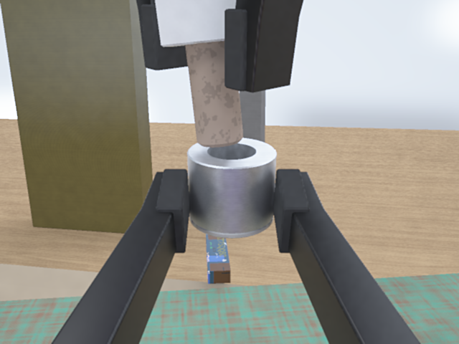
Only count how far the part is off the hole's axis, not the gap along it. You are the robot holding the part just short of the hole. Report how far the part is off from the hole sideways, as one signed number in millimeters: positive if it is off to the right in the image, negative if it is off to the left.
-3.7 mm
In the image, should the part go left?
No
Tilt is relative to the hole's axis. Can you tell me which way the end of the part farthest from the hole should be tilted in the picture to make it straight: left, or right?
Right
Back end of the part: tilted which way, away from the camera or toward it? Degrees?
Away from the camera, 6.6°
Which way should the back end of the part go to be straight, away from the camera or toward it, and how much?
Toward the camera, 6.6 degrees.
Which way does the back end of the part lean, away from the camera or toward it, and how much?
Away from the camera, 6.6 degrees.
